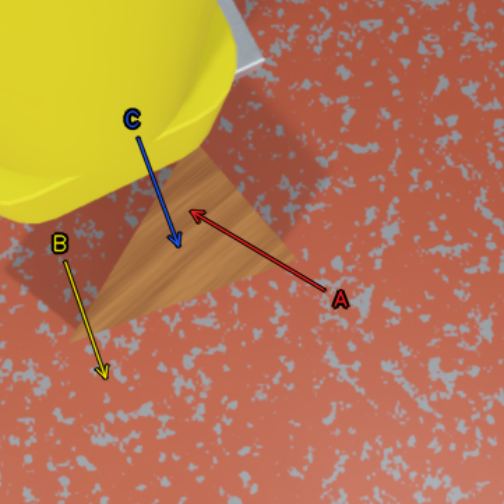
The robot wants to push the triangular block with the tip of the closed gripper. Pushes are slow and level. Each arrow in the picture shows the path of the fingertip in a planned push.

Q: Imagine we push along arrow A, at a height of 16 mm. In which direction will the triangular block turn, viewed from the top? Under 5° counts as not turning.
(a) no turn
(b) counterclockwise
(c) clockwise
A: b

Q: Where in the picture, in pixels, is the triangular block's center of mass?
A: (181, 249)

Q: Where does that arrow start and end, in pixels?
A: From (324, 290) to (191, 211)
